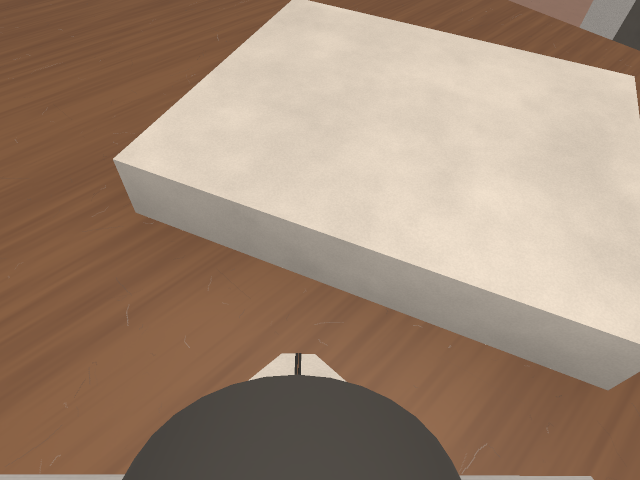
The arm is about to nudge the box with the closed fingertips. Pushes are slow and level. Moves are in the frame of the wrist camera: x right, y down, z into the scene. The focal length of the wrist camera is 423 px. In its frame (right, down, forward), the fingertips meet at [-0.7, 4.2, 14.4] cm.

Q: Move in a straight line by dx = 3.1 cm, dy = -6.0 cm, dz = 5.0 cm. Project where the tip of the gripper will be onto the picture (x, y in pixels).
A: [371, 199]

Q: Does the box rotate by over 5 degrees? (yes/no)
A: no
